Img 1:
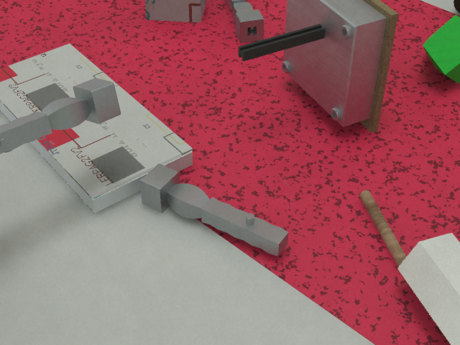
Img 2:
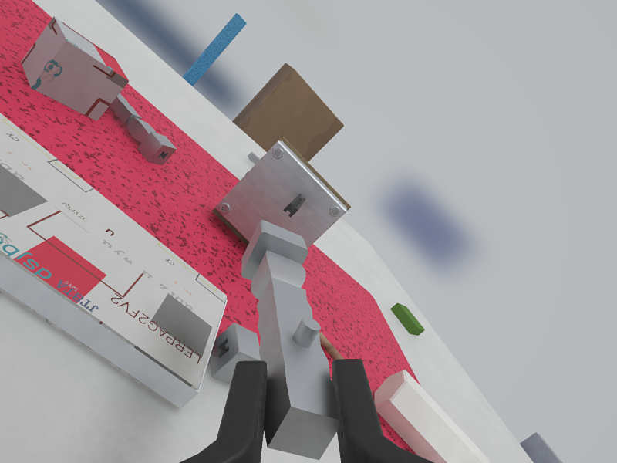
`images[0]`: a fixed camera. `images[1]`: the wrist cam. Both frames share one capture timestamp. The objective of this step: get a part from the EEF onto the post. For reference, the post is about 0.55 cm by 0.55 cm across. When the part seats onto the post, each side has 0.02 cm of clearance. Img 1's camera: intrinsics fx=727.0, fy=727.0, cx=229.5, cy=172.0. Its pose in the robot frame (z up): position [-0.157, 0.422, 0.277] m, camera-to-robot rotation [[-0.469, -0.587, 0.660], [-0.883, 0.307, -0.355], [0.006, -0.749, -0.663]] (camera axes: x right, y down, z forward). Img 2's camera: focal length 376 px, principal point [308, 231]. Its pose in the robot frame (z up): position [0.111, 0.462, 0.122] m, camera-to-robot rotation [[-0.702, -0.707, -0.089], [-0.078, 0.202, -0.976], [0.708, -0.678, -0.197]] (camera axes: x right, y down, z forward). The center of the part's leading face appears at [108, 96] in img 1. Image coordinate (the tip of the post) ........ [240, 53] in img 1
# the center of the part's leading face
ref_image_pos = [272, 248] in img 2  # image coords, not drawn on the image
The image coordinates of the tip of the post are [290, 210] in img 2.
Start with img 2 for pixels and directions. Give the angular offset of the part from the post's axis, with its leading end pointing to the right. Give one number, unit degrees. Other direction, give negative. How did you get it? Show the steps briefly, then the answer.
Leading end at [272, 248]
50 mm back along its center line: [288, 338]
If it were straight, that would be at [229, 310]
The difference has a component of 56.6 px to the right
At about 4.89 px/mm, that's 56.6 / 4.89 = 11.6 mm
Its back end leans asin(11.6 / 50) = 13° that way, so its leading end points to the left
=> -13
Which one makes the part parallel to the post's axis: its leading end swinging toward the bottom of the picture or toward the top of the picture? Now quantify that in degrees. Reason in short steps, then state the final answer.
Leading end at [272, 248]
50 mm back along its center line: [288, 338]
If it were straight, that would be at [229, 310]
The difference has a component of 30.4 px toward the bottom of the picture
At about 4.61 px/mm, that's 30.4 / 4.61 = 6.6 mm
Its back end leans asin(6.6 / 50) = 8° that way, so its leading end points toward the top of the picture
=> down, 8 deg
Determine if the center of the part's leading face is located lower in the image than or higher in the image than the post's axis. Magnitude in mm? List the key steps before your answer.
Leading end at [272, 248], post at [290, 210]
Gap along the axis ≈ 69.9 mm
Pushed straight on, it lands at [296, 214]
Its miss has a component of 4.7 px toward the bottom of the picture
Scale that way ≈ 1.94 px/mm
Offset = 4.7 / 1.94 = 2.4 mm
=> lower, 2.4 mm
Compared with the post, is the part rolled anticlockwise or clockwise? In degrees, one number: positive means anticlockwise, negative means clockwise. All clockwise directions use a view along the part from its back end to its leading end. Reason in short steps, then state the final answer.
Across its leading end, its midline runs from [250, 239] to [293, 257]
Matched to the post, that would run from [254, 233] to [289, 263]
So it's rolled about 19° anticlockwise
=> +19
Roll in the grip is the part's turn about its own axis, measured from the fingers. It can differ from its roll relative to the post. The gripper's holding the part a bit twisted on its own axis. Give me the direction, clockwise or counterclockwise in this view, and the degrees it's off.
Clockwise, 27°
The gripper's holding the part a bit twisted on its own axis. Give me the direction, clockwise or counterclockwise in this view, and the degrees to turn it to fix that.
Counterclockwise, 27°
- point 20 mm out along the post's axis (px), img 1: [204, 64]
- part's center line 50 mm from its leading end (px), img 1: [8, 136]
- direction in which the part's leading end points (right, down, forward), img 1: [0.73, -0.39, 0.56]
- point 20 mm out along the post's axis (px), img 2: [285, 216]
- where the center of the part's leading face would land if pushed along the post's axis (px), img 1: [244, 57]
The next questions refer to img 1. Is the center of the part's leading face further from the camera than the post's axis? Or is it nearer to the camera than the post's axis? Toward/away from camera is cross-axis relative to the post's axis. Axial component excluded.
nearer
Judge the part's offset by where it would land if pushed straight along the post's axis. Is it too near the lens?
Yes
